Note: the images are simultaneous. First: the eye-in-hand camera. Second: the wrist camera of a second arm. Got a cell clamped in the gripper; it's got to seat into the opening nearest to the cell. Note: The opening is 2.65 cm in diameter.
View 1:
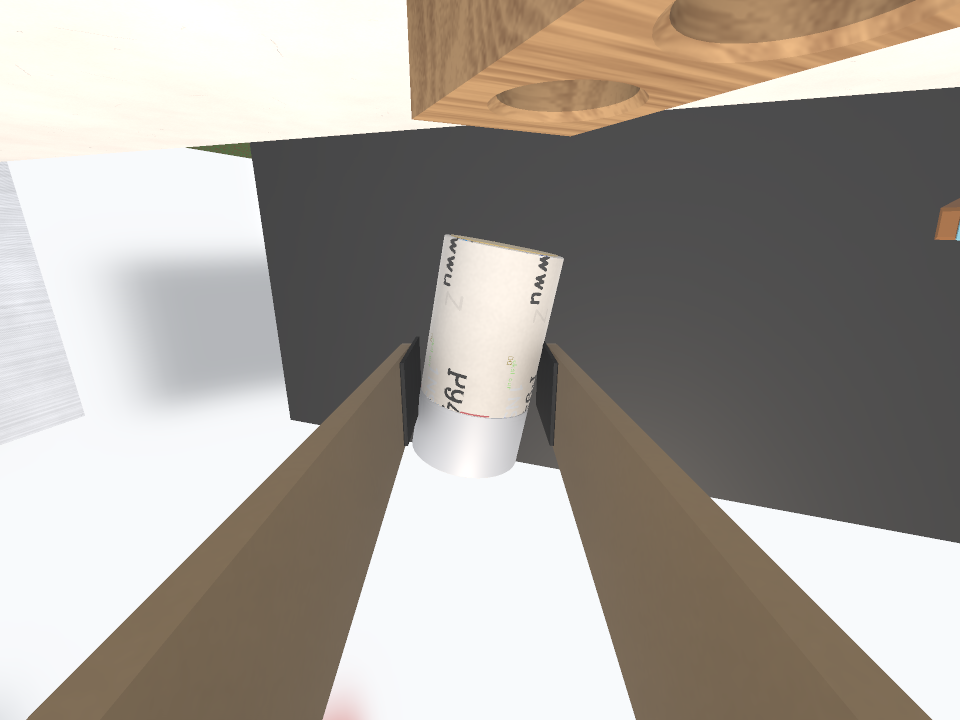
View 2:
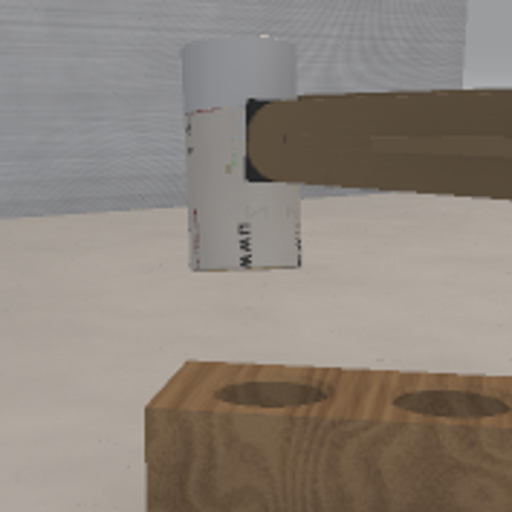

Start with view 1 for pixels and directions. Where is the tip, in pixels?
[504, 244]
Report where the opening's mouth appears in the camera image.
[565, 104]
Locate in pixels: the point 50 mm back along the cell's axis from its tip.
[464, 449]
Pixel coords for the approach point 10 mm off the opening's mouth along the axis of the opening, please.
[562, 162]
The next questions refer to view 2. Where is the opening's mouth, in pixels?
[270, 389]
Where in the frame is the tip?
[246, 269]
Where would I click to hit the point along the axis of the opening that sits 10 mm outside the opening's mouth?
[270, 346]
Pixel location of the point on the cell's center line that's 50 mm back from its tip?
[238, 47]
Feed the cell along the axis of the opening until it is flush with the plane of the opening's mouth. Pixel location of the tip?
[245, 377]
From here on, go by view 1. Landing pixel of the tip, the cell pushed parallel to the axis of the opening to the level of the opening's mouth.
[506, 108]
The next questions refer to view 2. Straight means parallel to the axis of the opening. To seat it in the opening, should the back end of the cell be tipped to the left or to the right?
right
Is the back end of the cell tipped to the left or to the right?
left
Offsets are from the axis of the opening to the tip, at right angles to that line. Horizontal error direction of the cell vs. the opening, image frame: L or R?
L
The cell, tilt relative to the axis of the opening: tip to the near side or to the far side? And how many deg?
near side, 10.3°
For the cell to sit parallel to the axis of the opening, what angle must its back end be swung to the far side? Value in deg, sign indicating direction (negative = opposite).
-10.3
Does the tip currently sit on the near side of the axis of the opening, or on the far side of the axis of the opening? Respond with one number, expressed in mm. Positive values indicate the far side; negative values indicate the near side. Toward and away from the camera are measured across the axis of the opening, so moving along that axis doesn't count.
10
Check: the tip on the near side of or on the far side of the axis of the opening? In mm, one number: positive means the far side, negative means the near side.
10
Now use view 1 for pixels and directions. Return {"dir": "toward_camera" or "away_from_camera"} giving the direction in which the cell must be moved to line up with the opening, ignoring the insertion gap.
{"dir": "toward_camera"}
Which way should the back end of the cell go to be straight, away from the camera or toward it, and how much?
Away from the camera, 1.8 degrees.
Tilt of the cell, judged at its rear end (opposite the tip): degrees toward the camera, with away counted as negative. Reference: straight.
1.8°
